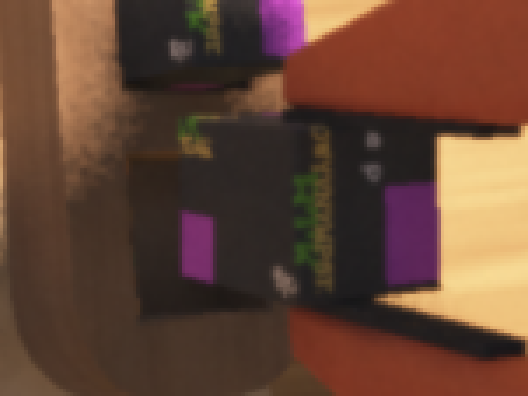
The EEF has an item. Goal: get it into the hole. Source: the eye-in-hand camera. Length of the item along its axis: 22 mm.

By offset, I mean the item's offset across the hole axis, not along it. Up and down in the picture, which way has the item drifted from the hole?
Up
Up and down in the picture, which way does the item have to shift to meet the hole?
Down
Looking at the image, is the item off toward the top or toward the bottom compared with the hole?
It's off toward the top of the image.
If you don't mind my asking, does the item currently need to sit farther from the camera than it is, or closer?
farther
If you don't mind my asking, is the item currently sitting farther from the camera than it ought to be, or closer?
closer
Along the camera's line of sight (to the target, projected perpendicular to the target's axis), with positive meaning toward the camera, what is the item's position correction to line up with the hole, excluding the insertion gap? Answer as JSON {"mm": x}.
{"mm": -3.5}
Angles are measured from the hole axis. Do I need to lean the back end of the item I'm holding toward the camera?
No.
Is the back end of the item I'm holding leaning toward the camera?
Yes.
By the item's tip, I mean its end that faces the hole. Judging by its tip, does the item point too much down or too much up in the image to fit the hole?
up
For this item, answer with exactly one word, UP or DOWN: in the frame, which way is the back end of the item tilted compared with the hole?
DOWN
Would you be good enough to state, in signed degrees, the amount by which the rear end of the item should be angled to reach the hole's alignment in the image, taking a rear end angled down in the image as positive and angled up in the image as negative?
-9°
